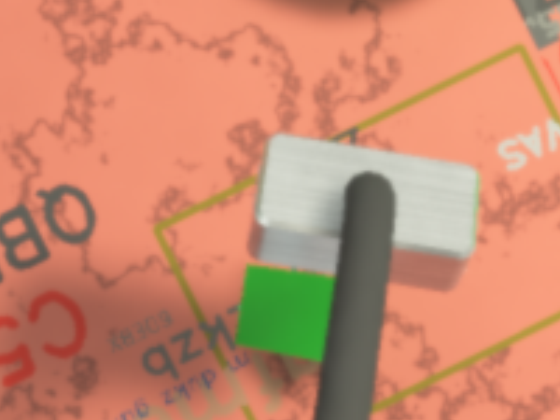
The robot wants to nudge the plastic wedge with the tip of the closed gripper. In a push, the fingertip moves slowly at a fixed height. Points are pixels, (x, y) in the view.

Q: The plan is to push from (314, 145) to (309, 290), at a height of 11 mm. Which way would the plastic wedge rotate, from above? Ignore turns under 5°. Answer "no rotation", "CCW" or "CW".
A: no rotation
